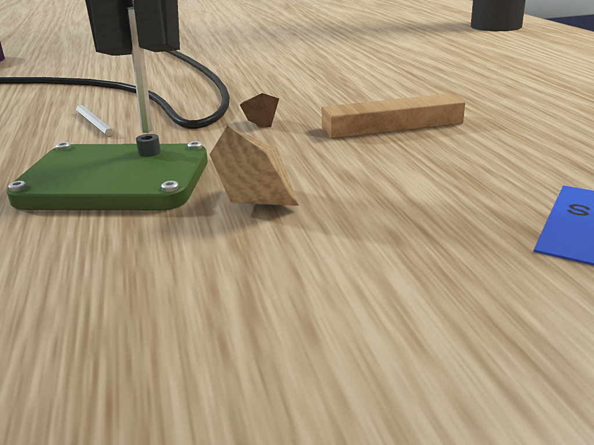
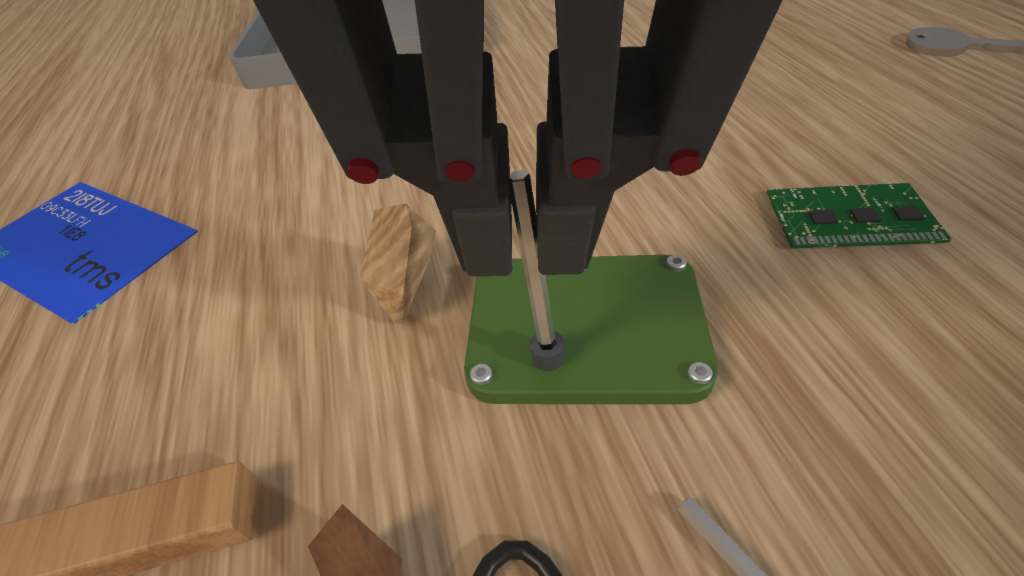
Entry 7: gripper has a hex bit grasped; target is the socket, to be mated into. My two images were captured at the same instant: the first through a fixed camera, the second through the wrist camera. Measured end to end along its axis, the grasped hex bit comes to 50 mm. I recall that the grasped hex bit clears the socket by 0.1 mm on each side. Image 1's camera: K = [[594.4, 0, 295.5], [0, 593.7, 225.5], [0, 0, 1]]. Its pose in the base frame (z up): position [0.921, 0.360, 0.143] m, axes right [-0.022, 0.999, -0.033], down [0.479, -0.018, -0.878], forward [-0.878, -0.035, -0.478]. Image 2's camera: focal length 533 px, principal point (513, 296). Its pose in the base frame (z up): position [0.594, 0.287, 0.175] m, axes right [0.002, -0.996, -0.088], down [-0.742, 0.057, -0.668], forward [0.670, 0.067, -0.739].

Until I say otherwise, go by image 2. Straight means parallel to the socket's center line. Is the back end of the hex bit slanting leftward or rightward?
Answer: It slants leftward.
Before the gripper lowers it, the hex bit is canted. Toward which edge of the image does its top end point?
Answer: Left
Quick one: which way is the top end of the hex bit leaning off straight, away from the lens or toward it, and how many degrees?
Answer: Away from the lens, 5.6°
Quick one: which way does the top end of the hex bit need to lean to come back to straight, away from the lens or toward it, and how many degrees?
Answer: Toward the lens, 5.6°
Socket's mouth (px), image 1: (147, 137)
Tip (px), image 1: (146, 131)
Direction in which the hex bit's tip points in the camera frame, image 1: [-0.04, 0.83, 0.56]
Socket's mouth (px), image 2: (547, 342)
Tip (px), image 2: (546, 339)
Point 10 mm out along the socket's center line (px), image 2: (545, 319)
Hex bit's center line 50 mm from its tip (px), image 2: (518, 176)
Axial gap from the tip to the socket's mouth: 2.7 mm
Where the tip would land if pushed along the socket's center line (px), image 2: (546, 345)
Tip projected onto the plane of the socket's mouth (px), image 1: (147, 136)
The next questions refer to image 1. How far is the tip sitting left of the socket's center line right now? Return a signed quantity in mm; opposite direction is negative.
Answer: -0.3
